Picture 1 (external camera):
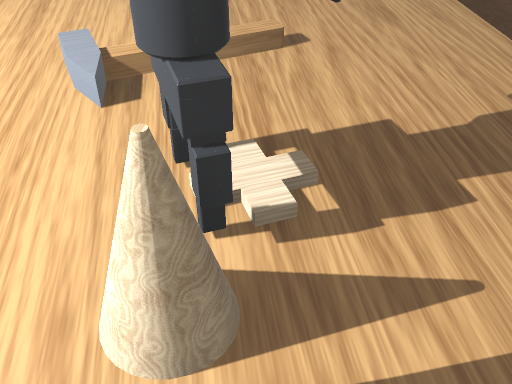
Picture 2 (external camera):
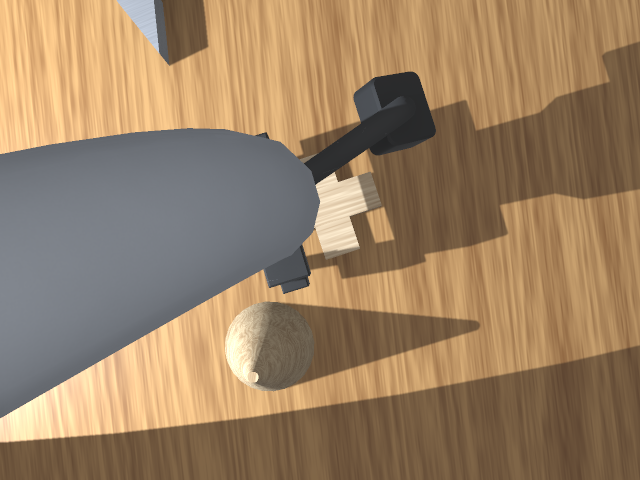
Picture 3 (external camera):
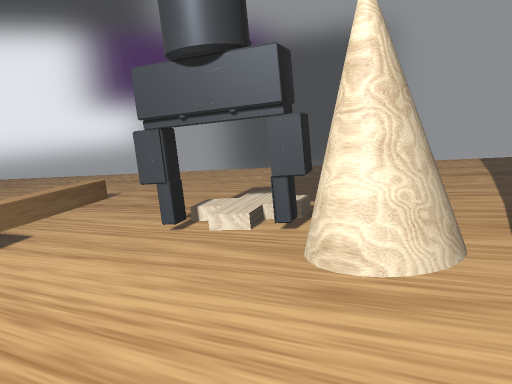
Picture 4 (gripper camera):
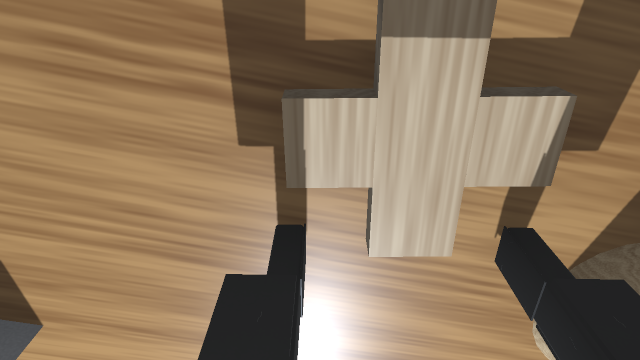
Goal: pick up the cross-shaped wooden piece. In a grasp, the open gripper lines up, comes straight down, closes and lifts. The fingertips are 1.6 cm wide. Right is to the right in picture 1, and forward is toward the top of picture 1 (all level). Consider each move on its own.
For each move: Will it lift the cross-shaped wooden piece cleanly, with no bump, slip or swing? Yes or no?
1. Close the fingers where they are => Yes
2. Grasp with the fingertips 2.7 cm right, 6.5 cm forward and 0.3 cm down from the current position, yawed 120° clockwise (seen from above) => No
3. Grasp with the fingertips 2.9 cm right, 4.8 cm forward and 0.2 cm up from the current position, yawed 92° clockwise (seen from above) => Yes
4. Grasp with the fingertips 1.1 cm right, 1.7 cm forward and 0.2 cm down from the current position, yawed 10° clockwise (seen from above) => Yes
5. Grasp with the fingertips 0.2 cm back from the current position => Yes
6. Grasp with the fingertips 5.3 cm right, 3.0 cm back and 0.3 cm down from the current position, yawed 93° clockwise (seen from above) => Yes
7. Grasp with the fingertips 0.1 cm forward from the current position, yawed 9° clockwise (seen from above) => Yes
